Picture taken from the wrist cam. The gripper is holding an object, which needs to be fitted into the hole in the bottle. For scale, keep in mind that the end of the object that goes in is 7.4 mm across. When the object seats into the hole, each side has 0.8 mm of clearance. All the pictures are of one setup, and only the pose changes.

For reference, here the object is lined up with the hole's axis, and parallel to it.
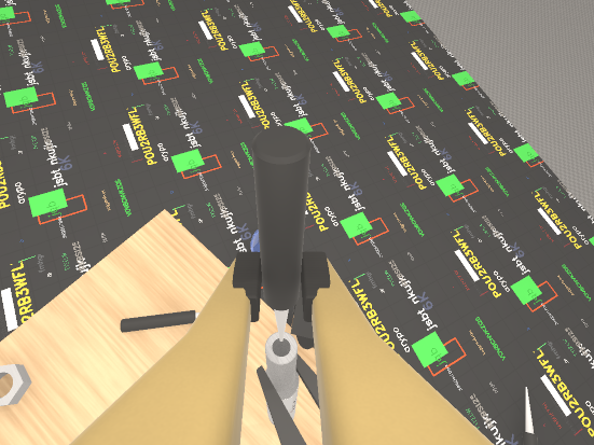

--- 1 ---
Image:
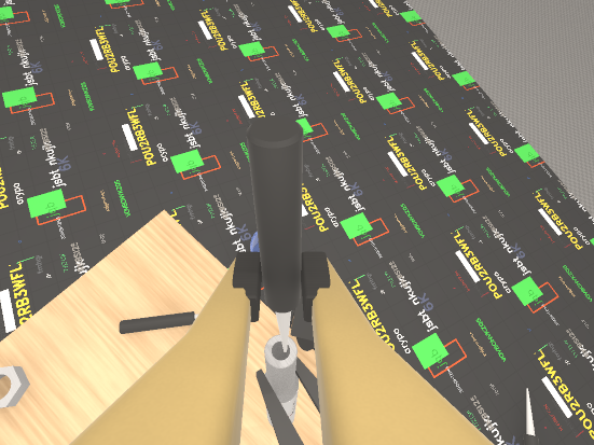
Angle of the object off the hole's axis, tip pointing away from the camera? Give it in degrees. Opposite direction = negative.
-5
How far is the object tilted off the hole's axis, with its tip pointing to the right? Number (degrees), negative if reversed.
2
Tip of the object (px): (285, 350)

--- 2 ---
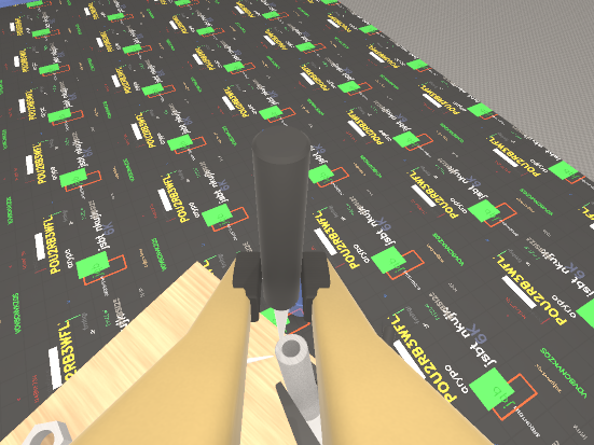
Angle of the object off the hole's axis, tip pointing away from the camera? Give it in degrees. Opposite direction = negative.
13
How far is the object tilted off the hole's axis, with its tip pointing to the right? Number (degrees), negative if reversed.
-6
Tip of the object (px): (281, 340)

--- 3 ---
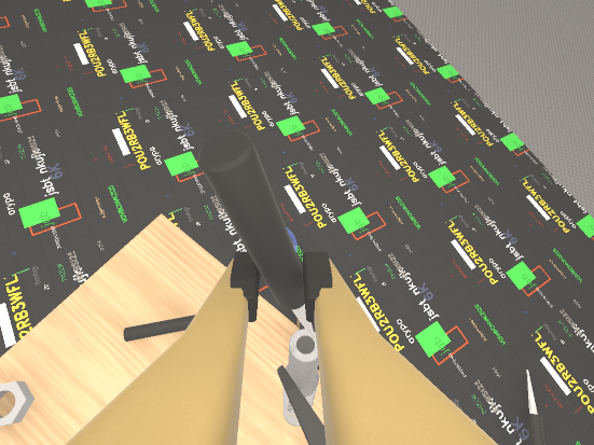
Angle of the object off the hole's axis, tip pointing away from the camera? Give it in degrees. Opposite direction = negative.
3
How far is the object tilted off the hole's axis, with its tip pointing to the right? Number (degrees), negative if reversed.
13
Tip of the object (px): (313, 337)

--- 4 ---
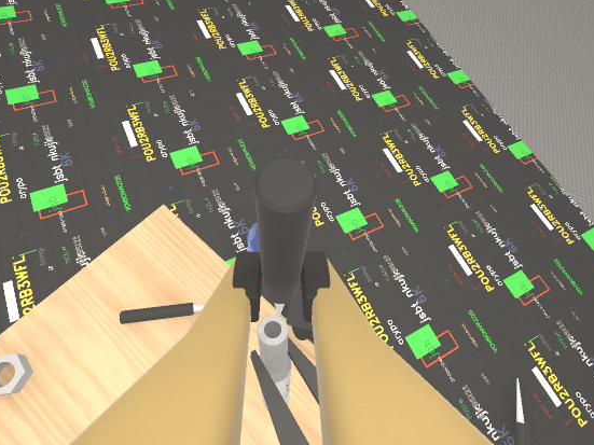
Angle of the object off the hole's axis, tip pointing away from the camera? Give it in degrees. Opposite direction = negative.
12
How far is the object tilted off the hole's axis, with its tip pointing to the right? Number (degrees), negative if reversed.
-1
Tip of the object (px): (278, 314)

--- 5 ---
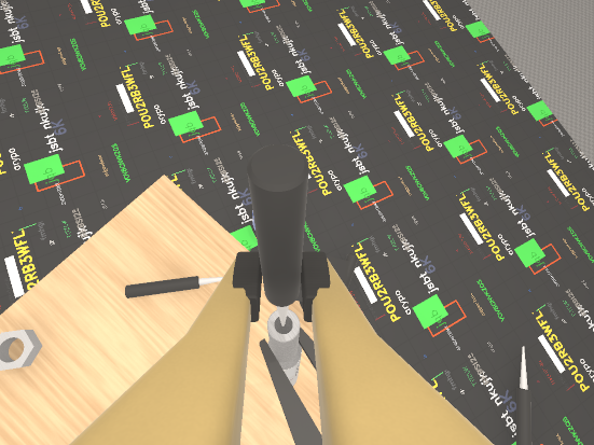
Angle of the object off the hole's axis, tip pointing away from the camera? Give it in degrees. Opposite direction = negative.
0
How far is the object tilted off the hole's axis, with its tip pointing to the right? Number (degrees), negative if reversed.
0
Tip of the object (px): (283, 324)

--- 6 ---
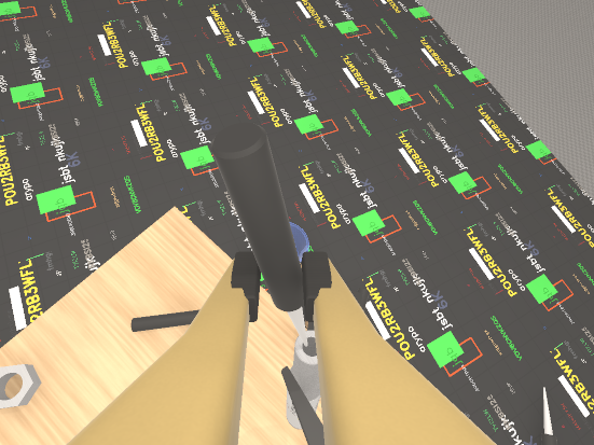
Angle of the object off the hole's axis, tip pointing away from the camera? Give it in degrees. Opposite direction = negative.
0
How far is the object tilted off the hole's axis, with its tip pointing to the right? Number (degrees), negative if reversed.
11
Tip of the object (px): (306, 345)
